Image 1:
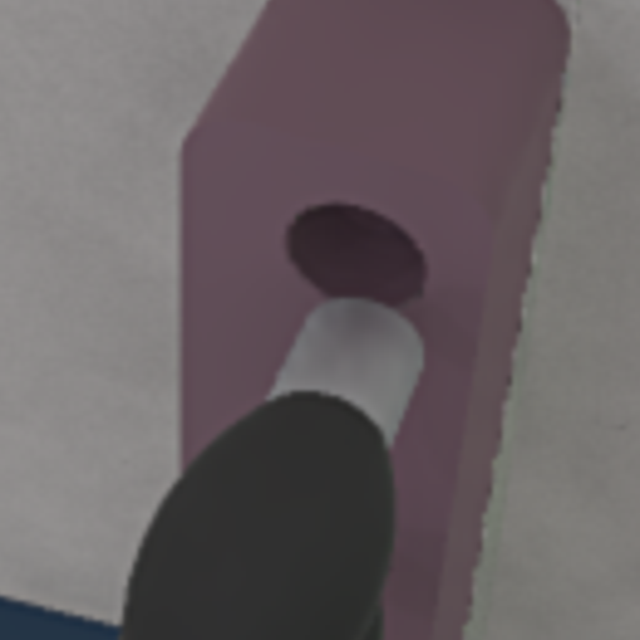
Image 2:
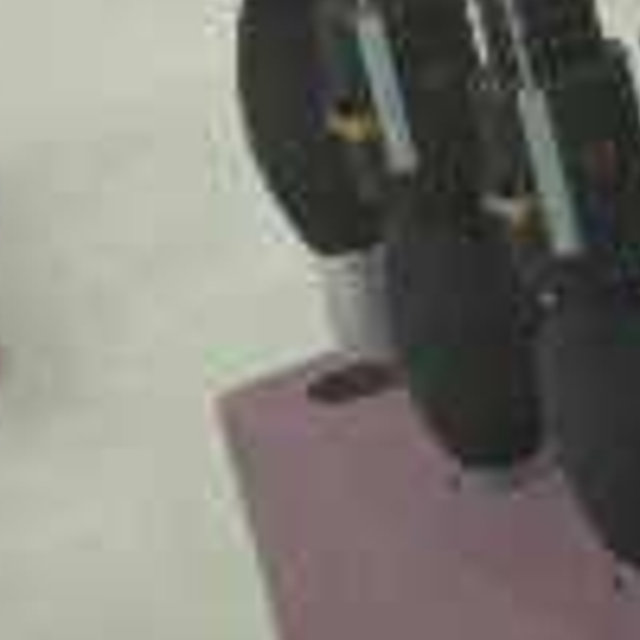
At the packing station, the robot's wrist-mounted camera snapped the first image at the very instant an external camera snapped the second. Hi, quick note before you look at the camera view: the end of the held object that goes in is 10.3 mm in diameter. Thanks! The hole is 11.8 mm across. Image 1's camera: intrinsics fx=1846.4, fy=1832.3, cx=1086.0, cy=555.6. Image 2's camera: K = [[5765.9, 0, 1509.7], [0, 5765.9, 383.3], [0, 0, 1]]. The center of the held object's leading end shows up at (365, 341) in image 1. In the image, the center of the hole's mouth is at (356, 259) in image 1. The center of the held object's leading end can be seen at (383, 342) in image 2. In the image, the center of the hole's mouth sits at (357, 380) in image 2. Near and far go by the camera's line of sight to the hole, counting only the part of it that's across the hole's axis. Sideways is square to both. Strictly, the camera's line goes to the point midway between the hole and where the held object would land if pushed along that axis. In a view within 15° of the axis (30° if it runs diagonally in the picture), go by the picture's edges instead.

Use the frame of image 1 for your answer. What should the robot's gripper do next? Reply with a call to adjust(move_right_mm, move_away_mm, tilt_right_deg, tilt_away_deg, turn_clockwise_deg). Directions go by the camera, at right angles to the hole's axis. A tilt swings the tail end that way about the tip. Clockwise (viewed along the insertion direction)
adjust(-3.4, -3.9, 0, 2, 0)
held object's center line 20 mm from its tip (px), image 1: (297, 495)
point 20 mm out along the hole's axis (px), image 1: (286, 412)
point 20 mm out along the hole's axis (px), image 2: (316, 222)
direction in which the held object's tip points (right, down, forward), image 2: [0.18, 0.92, 0.36]
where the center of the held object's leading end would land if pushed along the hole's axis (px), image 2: (393, 383)
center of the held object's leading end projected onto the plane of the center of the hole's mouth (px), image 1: (381, 305)
